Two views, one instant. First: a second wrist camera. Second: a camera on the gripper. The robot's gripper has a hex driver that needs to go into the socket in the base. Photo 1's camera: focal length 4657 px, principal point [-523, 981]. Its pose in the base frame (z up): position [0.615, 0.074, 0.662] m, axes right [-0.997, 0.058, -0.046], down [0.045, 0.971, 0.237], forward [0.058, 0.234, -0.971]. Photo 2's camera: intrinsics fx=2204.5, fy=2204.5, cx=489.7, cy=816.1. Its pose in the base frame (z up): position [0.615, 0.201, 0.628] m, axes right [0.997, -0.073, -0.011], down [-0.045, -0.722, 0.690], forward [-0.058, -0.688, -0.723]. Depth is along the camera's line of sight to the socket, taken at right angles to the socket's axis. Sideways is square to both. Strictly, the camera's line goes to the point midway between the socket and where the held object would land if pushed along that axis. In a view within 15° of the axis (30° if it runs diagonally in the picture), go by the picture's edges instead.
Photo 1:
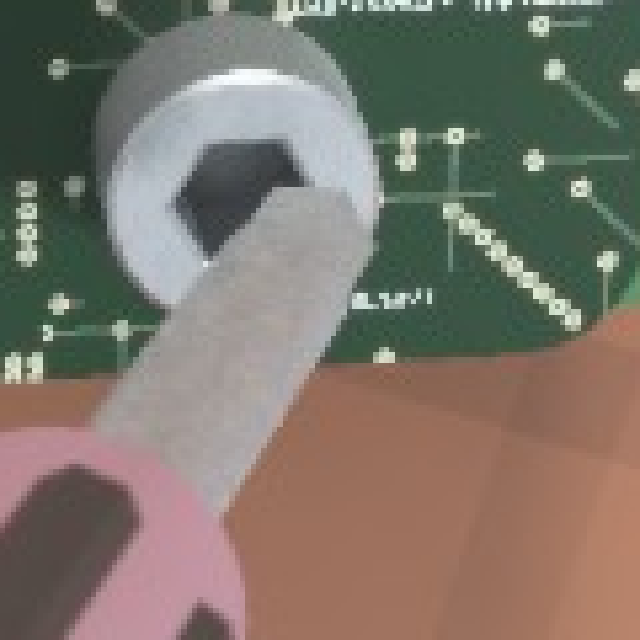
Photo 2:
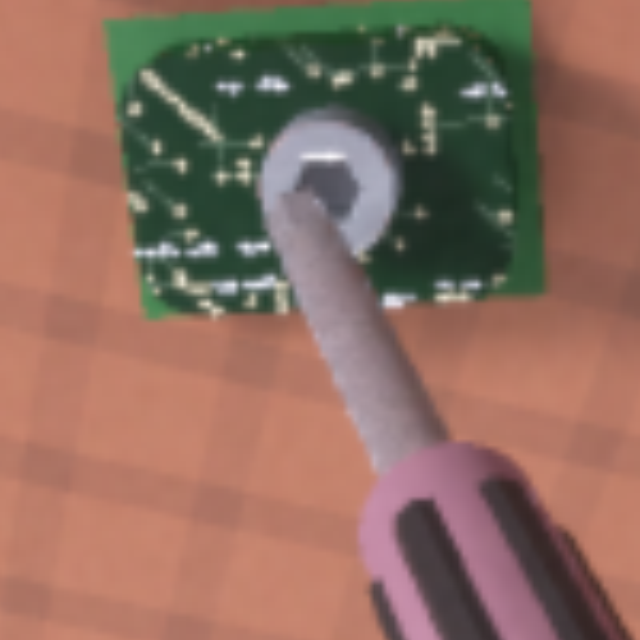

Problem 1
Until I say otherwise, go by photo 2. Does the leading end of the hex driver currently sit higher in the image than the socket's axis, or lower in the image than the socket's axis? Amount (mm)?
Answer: Lower, 1.1 mm
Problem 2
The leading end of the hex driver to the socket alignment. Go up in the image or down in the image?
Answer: Up
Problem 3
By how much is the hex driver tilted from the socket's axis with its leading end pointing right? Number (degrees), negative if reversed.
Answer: -16
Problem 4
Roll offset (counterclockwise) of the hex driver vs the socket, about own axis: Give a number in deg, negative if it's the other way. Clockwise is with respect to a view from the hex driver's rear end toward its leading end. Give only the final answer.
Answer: 0
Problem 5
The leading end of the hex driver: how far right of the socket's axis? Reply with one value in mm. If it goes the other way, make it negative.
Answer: -2.2
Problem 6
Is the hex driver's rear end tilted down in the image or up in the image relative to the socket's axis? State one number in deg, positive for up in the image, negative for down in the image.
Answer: -9
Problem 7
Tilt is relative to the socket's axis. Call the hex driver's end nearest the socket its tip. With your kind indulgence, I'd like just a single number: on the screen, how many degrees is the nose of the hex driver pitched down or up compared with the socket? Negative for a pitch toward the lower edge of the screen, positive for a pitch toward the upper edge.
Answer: +9°
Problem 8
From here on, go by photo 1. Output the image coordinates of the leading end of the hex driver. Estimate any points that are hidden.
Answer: [309, 243]
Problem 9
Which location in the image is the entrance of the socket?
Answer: [244, 204]
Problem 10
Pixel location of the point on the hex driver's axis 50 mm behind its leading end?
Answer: [131, 502]
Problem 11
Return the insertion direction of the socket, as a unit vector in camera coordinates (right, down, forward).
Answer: [0.03, -0.51, 0.86]
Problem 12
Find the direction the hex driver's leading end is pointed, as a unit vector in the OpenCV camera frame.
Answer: [0.30, -0.35, 0.89]
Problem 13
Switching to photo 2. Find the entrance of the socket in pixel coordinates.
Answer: [327, 190]
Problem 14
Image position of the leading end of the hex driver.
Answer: [297, 217]
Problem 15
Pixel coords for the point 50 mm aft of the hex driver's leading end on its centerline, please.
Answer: [404, 435]
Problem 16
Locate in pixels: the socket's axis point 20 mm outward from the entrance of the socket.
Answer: [306, 231]
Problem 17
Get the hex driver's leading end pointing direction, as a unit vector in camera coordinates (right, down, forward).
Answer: [-0.24, -0.57, 0.79]
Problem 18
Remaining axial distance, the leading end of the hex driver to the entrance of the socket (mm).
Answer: 7.9 mm
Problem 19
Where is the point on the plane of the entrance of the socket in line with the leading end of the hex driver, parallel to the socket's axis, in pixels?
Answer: [305, 201]
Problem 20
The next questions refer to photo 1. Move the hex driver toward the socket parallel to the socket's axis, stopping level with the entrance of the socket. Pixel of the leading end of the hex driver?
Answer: [290, 184]
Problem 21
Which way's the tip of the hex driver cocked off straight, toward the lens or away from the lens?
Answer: Away
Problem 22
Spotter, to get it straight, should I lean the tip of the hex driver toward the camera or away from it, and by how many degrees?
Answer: Toward the camera, 15°
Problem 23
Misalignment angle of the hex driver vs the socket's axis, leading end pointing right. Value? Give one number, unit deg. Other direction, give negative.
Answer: 11
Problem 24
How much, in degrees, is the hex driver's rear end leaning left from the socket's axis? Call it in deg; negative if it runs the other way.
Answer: 11
